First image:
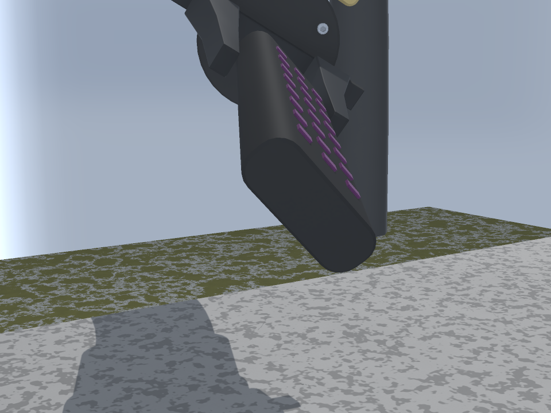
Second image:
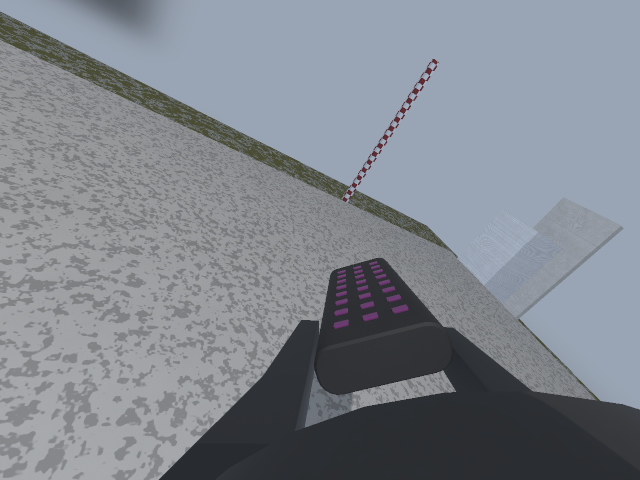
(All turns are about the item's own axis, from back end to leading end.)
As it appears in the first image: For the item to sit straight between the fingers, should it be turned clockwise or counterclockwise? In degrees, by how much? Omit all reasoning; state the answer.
counterclockwise, 18 degrees
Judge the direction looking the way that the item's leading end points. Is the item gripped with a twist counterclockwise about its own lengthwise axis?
yes
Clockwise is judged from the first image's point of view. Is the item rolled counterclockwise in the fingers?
no
